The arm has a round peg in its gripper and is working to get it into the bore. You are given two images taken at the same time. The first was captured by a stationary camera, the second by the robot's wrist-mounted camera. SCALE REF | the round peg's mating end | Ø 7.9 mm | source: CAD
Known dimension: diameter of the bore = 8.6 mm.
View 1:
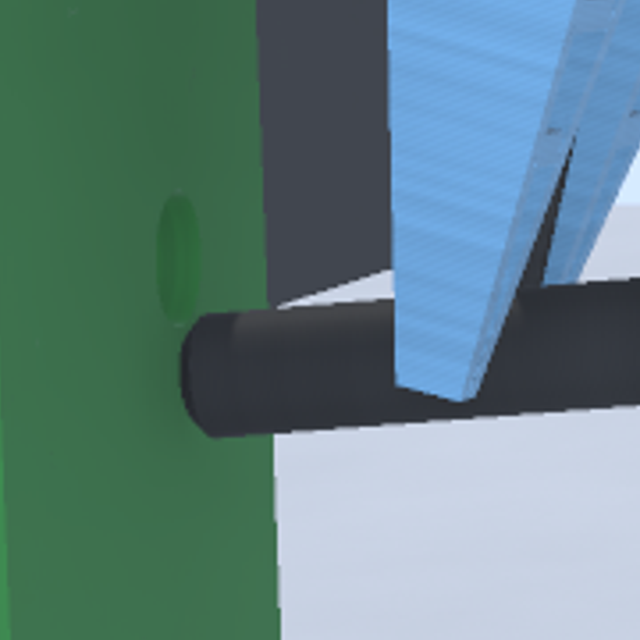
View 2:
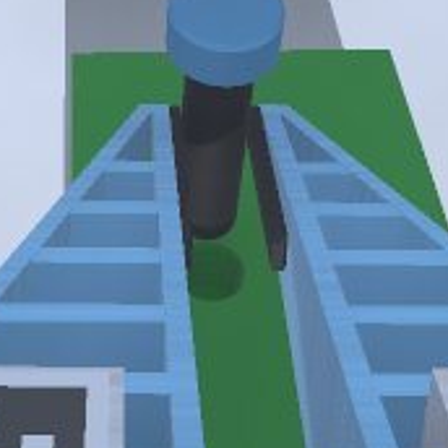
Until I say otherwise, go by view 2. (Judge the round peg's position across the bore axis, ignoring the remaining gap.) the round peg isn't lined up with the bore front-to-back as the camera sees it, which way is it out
back, away from the camera

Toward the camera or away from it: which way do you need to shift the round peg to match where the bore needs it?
Toward

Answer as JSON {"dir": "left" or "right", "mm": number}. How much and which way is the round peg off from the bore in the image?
{"dir": "left", "mm": 1.3}

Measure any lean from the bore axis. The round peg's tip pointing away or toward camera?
away

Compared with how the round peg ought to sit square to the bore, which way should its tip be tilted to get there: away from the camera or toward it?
Toward it

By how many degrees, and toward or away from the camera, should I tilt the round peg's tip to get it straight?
4 degrees, toward the camera.
